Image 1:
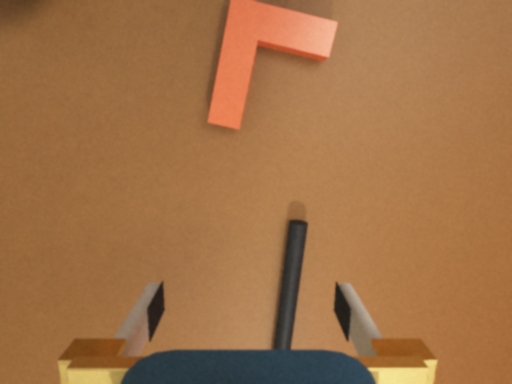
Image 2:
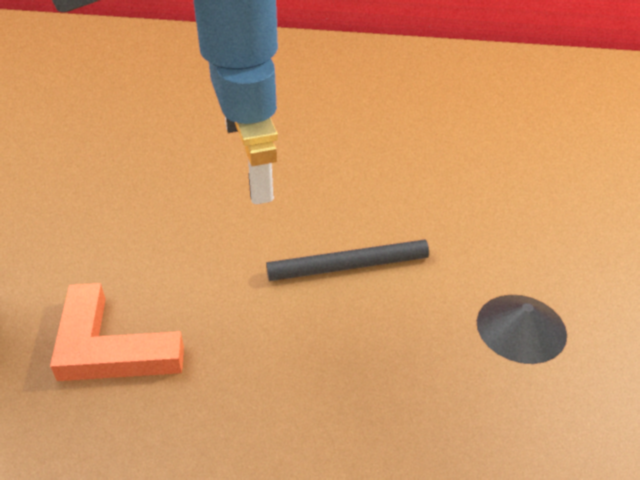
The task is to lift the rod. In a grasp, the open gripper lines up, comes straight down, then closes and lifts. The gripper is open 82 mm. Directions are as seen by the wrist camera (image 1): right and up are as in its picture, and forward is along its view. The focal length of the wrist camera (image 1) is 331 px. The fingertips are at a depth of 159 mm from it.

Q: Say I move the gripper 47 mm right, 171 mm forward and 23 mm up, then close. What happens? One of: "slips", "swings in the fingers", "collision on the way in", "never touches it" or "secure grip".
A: secure grip

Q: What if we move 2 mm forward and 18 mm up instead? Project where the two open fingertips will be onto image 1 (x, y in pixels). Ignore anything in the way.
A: [165, 258] and [333, 259]

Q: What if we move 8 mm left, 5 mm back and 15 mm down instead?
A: [142, 332] and [319, 332]

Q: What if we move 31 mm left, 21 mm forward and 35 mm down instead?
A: [118, 347] and [269, 347]

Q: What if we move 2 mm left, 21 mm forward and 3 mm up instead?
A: [171, 278] and [321, 278]

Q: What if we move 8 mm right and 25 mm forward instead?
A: [191, 281] and [338, 282]

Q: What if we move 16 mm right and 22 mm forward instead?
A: [203, 282] and [353, 283]

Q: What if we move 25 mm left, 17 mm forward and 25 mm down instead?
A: [125, 332] and [280, 332]
